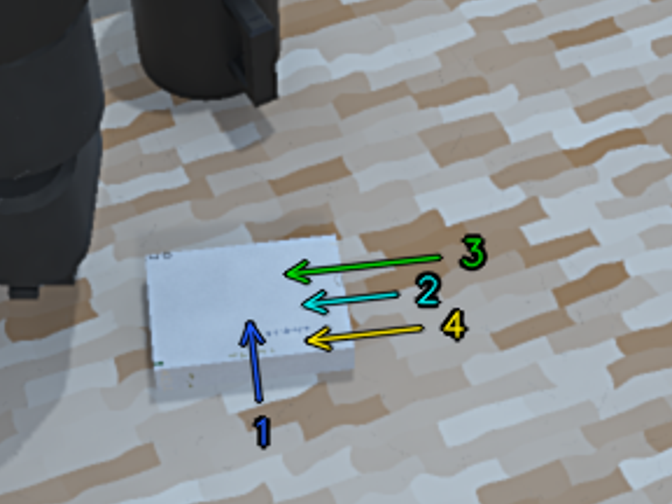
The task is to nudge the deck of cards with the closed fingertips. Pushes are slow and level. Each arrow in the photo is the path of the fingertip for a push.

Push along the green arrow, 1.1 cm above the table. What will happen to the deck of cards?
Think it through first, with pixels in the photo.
The push goes from (439, 257) to (288, 274).
In the photo, it goes mostly left.
The center of mass is at (248, 311).
The push's line passes above the center of mass.
Pushing left, above the center of mass, turns it counterclockwise.
Answer: It slides, and turns counterclockwise by about 5° (seen from above).
